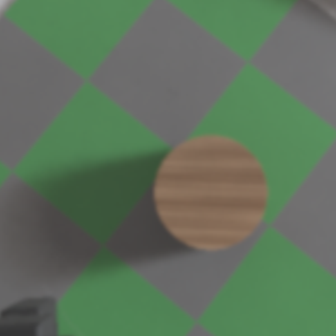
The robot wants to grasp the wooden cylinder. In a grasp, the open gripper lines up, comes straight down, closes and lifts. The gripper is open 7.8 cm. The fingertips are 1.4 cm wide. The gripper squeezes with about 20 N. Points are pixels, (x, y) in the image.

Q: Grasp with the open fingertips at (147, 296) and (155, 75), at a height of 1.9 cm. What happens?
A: A finger catches its edge, and pushes it aside.
